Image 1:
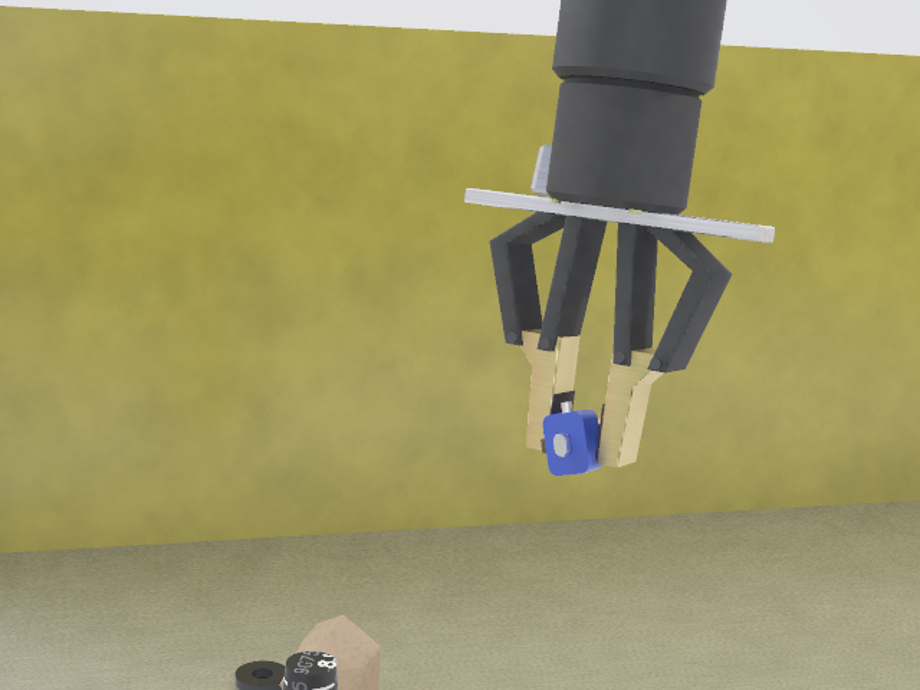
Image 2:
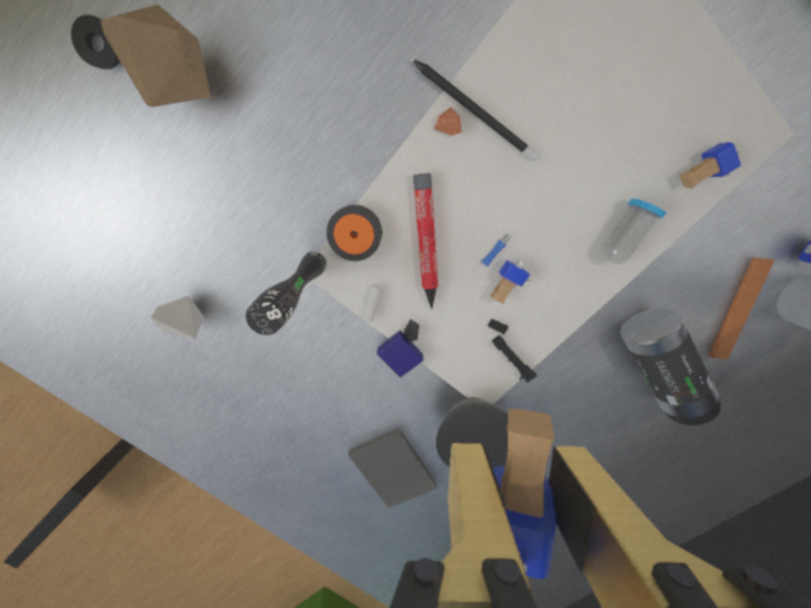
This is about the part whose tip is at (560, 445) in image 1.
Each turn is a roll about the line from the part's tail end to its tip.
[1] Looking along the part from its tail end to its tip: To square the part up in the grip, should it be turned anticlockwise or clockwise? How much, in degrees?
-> Anticlockwise, 17.5°
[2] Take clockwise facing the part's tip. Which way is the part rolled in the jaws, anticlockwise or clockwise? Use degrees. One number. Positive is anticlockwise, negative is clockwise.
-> 17.5
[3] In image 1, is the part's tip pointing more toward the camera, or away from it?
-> Toward
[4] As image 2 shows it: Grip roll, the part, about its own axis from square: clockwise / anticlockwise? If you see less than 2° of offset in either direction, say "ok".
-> Clockwise
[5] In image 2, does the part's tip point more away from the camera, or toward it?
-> Away
